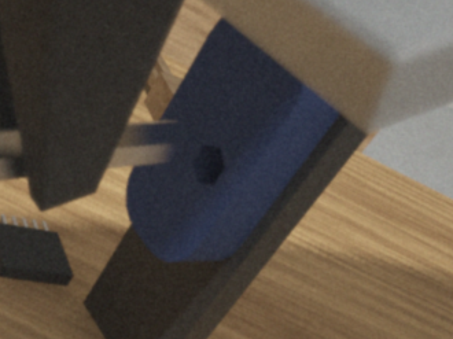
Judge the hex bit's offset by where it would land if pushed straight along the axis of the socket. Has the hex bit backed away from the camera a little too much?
Yes

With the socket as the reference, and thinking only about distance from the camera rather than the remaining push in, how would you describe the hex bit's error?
Further from the camera than the target

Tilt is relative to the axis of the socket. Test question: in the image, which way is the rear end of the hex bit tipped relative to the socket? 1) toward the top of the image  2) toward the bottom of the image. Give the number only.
2

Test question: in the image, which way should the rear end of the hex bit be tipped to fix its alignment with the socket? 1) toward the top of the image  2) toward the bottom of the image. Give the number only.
1

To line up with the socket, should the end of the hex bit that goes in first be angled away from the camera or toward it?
toward

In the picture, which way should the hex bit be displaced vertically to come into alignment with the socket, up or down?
Down

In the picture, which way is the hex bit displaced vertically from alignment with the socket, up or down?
Up
